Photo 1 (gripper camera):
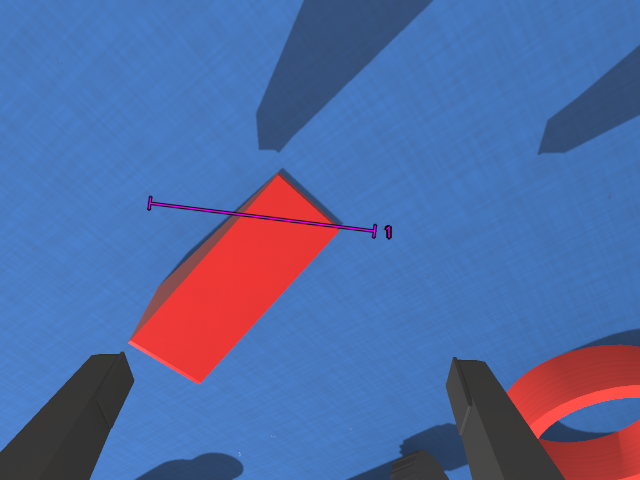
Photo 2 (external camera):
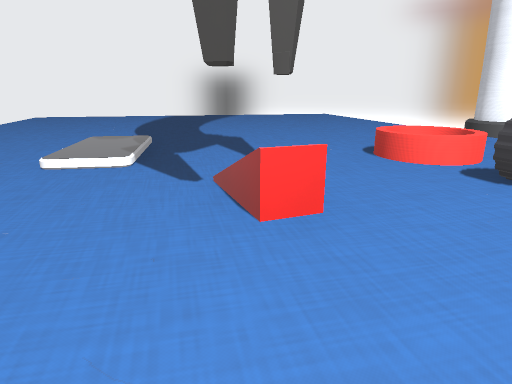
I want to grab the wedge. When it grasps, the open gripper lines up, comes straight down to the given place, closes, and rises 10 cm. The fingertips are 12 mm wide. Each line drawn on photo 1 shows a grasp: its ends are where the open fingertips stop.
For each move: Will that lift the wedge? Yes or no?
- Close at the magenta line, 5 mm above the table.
No
